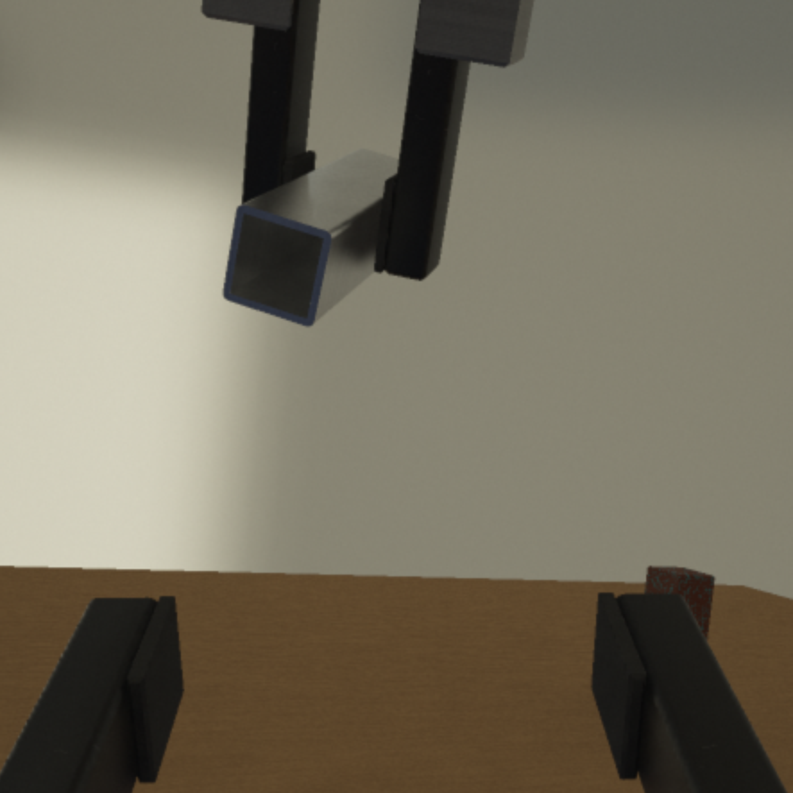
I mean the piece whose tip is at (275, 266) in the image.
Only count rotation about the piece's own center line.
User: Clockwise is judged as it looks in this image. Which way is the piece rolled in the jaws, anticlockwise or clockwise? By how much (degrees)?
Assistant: Clockwise, 5.9 deg
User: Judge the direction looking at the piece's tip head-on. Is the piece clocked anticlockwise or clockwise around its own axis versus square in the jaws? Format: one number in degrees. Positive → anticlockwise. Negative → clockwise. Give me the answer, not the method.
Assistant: -5.9
